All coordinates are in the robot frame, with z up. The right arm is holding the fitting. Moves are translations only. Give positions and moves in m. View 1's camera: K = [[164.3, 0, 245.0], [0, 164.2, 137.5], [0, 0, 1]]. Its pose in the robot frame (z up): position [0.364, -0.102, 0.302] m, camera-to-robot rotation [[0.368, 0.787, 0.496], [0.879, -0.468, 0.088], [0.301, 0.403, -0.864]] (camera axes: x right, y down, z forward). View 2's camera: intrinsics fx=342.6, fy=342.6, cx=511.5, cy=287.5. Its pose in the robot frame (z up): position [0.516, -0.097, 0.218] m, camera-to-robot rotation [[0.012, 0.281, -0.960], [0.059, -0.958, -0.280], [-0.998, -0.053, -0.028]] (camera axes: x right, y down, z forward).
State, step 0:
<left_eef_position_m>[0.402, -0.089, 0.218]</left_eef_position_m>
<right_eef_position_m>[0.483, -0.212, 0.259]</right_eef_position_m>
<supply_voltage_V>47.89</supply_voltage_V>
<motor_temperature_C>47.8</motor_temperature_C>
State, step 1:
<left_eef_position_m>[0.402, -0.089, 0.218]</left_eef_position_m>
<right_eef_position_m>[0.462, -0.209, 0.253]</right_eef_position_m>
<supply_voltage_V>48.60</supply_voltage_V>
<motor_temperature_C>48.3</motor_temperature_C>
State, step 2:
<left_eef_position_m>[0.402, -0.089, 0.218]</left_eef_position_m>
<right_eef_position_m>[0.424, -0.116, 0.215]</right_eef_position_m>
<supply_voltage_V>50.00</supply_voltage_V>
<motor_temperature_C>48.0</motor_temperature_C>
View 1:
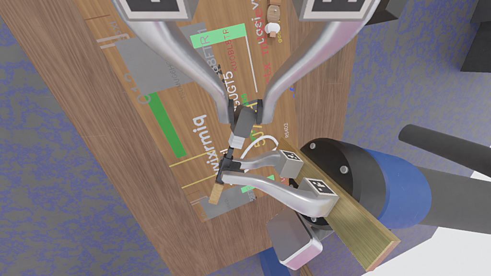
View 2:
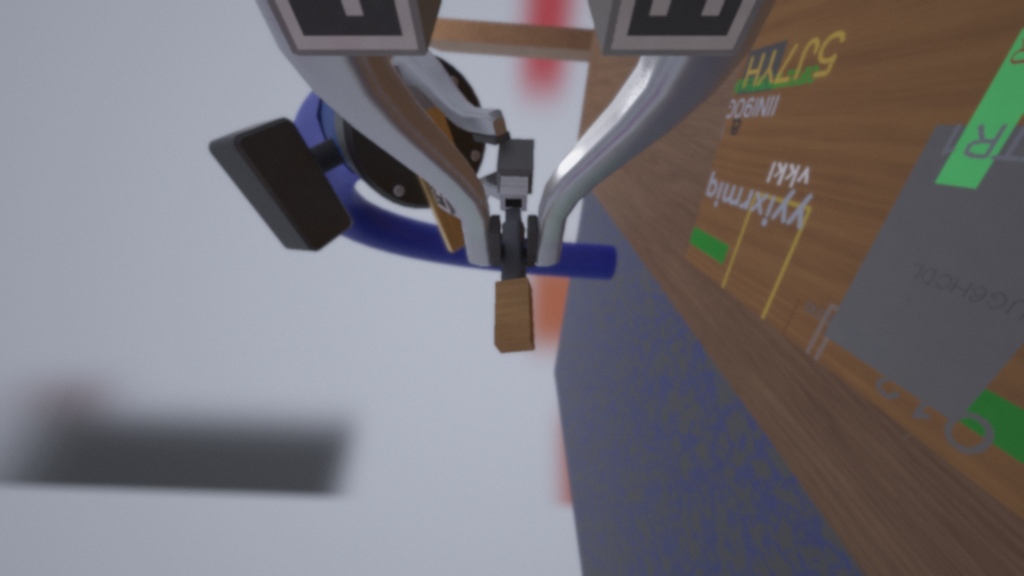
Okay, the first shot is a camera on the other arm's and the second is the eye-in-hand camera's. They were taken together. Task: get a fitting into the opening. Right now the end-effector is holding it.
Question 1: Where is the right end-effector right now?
[0.424, -0.116, 0.215]
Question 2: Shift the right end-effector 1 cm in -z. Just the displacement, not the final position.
[0.000, 0.000, -0.010]
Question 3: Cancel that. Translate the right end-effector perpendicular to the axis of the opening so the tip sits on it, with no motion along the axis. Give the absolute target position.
[0.425, -0.115, 0.215]
